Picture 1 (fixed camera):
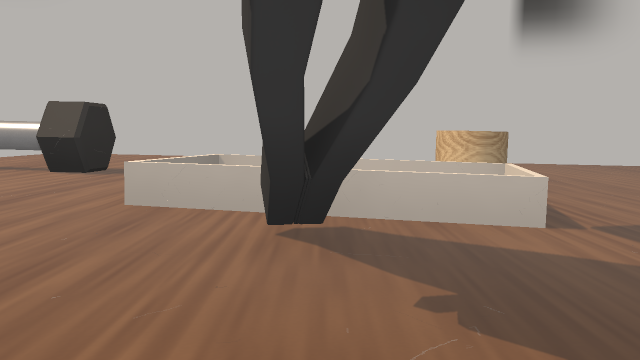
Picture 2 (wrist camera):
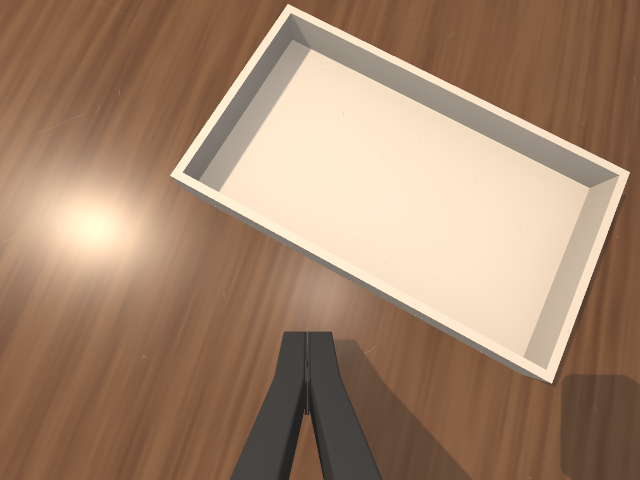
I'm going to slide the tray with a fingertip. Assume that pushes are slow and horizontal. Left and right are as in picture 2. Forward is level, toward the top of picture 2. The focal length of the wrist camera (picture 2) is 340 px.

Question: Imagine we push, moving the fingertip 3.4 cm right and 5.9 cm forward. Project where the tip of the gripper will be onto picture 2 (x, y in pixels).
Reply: (380, 220)

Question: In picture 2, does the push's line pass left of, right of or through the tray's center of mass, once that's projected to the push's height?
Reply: Through it

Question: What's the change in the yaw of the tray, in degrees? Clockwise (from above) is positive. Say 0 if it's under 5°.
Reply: 0

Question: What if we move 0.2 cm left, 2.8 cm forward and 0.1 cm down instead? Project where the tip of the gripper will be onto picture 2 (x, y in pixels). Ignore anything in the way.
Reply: (303, 285)
